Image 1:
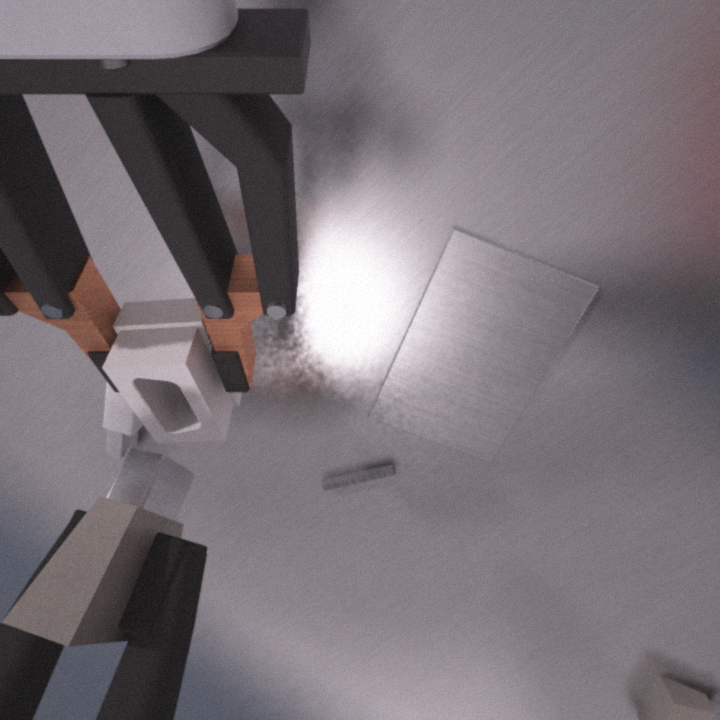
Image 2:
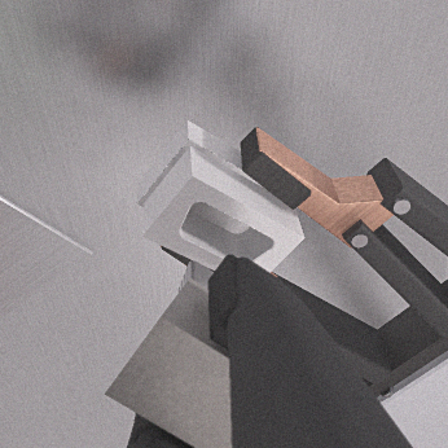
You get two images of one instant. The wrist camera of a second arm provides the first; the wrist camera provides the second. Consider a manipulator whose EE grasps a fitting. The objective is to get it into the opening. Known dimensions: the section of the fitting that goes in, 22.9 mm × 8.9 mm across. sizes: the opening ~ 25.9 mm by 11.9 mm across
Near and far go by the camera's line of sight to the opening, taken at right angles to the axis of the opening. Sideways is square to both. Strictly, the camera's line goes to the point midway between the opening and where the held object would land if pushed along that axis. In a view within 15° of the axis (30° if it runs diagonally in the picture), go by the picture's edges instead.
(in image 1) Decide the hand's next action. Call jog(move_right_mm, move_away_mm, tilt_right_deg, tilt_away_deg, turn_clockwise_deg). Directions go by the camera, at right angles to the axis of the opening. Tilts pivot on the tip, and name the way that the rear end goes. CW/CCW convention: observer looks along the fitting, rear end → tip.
jog(-3.5, 1.8, 6, -20, 0)

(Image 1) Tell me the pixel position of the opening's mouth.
[169, 407]

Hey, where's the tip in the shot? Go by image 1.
[166, 461]

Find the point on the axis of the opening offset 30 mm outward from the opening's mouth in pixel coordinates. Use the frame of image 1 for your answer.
[136, 507]

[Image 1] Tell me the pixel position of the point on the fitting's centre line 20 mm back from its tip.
[131, 541]

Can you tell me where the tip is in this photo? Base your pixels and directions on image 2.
[221, 298]

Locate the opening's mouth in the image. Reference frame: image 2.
[225, 237]

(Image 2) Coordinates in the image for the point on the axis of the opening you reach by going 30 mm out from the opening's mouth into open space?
[238, 333]

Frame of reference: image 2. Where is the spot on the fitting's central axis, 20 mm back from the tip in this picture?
[225, 346]

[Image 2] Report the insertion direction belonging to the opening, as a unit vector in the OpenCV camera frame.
[-0.09, -0.51, 0.86]

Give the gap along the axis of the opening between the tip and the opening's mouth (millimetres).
18

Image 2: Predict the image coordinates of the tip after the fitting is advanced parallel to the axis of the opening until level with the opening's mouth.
[215, 246]

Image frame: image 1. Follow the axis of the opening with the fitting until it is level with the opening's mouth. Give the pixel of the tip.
[183, 407]
